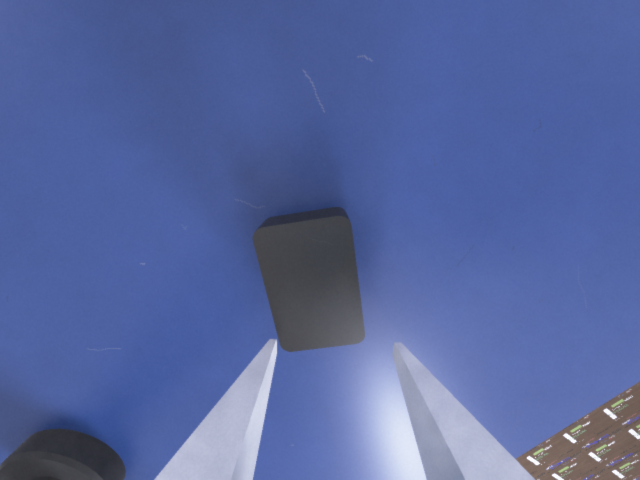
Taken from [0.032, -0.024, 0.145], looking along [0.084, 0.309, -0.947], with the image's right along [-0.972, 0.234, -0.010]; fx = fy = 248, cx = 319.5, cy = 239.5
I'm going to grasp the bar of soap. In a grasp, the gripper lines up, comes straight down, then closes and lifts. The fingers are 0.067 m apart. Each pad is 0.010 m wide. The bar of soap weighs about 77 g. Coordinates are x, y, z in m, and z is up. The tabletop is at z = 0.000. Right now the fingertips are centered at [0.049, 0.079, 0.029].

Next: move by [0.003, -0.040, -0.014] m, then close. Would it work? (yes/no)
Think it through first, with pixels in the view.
Open fingertips: [256, 273] and [371, 276]
Their height above the table: 0.015 m
Way in: clear.
The fingers overlap it by 0.008 m from their tips.
Width at the pads: 0.054 m
Once gripped, the pads press on it about 10° from head-on.
Weight: about 77 g
Center of mass: [313, 280], 0.006 m horizontally from the middle of where it's gripped
The pads can hold that.
Answer: yes

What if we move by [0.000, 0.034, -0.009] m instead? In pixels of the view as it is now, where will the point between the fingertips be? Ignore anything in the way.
[345, 377]

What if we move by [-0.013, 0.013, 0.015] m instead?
[366, 381]
